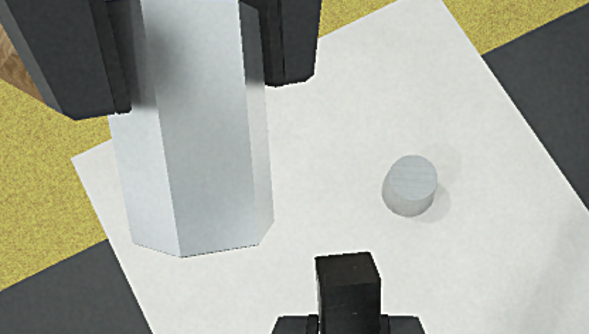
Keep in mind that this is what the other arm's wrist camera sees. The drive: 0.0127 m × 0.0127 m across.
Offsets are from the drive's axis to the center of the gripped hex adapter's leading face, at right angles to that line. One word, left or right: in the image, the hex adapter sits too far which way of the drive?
left
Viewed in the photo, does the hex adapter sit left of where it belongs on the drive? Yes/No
Yes
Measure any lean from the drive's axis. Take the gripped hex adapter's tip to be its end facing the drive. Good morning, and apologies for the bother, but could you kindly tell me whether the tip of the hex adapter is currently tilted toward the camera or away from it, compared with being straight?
Toward
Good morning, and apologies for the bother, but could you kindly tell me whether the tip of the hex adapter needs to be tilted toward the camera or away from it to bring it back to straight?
Away
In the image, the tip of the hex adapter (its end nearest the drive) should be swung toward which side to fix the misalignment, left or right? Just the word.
right
